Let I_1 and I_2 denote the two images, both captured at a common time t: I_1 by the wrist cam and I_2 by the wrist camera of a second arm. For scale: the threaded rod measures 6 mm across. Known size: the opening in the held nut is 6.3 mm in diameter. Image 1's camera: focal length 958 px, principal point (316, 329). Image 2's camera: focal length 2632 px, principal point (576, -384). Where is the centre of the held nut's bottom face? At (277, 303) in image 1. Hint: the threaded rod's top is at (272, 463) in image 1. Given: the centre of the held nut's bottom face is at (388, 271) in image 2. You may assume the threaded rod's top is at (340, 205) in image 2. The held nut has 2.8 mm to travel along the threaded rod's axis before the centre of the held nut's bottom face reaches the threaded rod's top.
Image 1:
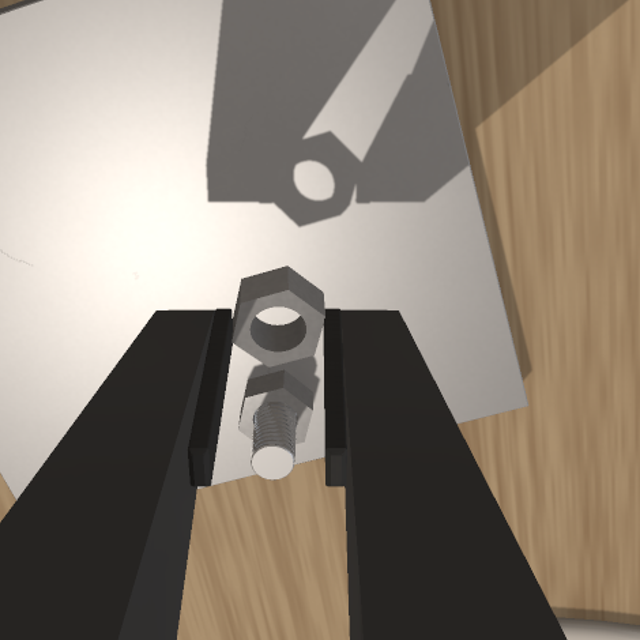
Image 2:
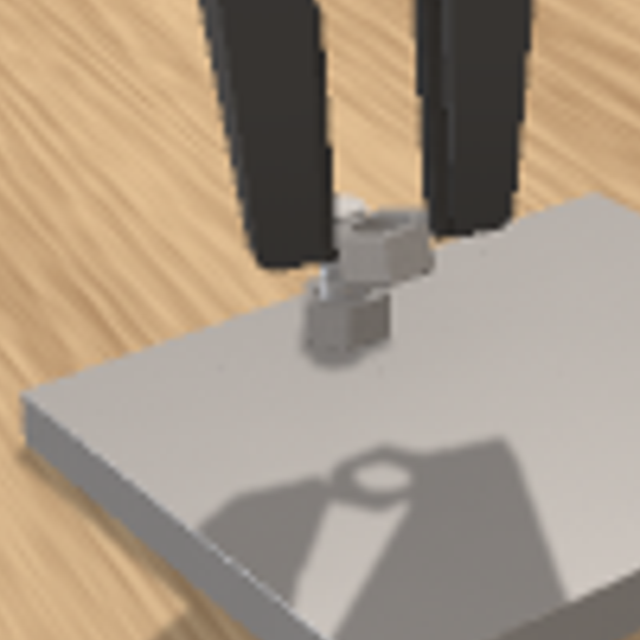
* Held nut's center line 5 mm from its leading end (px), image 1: (278, 329)
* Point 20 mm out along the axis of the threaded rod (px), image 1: (265, 570)
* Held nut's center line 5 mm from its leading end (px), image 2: (382, 224)
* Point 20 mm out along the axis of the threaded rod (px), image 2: (329, 36)
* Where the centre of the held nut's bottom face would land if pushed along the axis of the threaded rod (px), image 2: (390, 296)
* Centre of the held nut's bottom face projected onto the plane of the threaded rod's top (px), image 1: (278, 292)
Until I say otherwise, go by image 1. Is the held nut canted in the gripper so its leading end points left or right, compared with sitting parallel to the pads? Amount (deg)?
Left, 2.4 deg
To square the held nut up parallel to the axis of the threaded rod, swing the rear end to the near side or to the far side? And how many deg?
Near side, 7.9 deg
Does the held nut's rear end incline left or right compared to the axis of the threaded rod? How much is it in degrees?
Right, 3.0 deg
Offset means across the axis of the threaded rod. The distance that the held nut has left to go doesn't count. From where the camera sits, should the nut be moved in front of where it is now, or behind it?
behind
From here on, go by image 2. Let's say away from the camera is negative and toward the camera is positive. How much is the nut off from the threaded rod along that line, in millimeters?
+24.8 mm
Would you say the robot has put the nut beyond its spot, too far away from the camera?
No
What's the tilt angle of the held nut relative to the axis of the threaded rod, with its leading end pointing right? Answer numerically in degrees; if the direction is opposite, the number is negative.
4.2
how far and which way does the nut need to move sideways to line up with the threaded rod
4.7 mm left
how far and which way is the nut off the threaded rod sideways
4.7 mm right
